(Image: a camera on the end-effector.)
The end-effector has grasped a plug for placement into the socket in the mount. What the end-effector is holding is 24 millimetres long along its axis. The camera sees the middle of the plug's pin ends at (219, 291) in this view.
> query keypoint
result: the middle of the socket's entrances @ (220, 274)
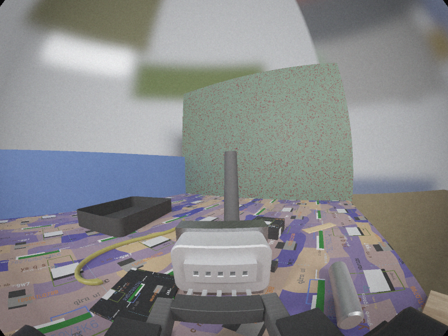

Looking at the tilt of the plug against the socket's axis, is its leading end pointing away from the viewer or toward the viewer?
away
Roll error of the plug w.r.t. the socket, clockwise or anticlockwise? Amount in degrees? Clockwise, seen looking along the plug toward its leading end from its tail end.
0.6° anticlockwise
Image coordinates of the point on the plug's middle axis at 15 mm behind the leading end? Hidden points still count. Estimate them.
(217, 307)
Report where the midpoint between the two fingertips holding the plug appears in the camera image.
(217, 307)
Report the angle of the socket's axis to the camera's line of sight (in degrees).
35.5
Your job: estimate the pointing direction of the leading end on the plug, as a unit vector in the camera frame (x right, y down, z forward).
[0.03, 0.13, 0.99]
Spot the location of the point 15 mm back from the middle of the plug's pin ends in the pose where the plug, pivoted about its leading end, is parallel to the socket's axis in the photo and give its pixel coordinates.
(218, 309)
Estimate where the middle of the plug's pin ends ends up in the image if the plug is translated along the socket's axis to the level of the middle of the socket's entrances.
(220, 274)
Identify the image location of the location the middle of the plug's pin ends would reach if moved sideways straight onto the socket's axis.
(219, 291)
